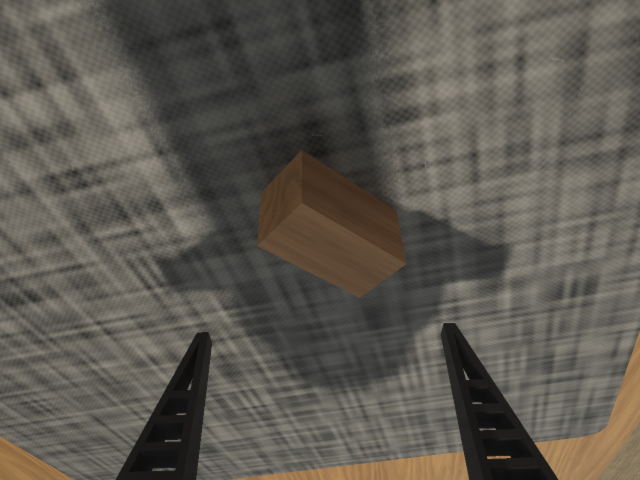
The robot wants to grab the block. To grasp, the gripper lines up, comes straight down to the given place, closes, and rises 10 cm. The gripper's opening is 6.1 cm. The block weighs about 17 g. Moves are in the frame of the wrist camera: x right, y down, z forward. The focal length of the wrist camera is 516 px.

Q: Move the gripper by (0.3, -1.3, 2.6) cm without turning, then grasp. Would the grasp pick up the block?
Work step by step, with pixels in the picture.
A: Open fingertips: (236, 280) and (430, 272)
Their height above the table: 3.8 cm
Way in: clear.
Between the pads: nothing. They close 1.2 cm short of it.
Answer: No.
